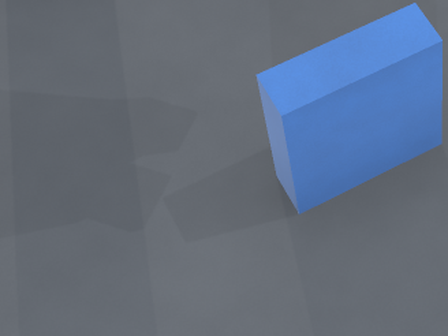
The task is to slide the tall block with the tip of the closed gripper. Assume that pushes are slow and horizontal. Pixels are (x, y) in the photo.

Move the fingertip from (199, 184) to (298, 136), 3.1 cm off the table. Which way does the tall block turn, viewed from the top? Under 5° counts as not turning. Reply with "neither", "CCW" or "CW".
neither
